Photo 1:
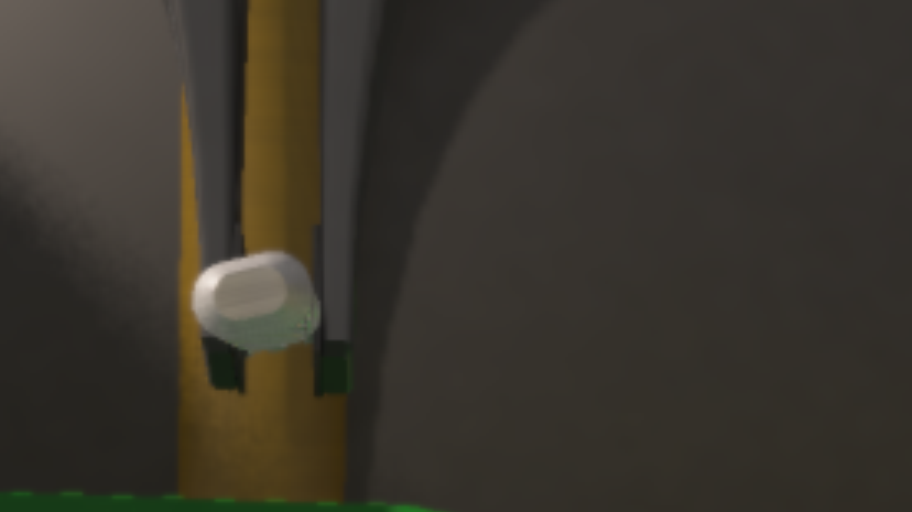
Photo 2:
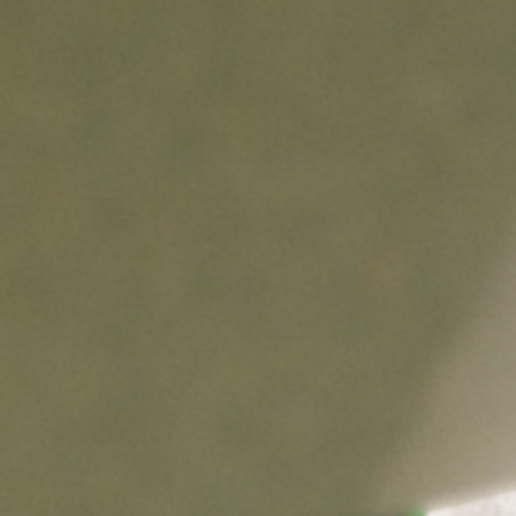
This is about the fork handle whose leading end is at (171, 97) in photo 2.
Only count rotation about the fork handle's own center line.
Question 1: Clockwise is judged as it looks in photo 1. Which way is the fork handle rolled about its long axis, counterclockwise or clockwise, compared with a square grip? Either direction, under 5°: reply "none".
Counterclockwise
